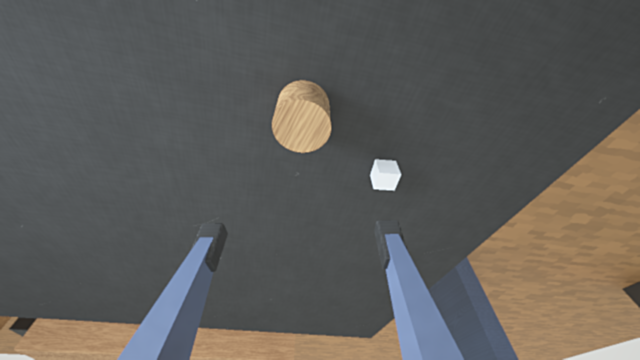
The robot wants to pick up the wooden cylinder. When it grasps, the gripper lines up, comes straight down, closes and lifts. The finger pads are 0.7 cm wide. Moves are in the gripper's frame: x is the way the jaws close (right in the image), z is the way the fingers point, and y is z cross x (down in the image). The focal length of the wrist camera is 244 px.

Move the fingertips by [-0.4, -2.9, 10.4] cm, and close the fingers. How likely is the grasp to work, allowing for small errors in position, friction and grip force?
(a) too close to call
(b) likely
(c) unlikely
c

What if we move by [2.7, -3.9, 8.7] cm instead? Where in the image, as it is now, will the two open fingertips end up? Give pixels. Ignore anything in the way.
[286, 84] and [399, 82]

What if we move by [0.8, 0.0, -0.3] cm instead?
[241, 233] and [393, 230]
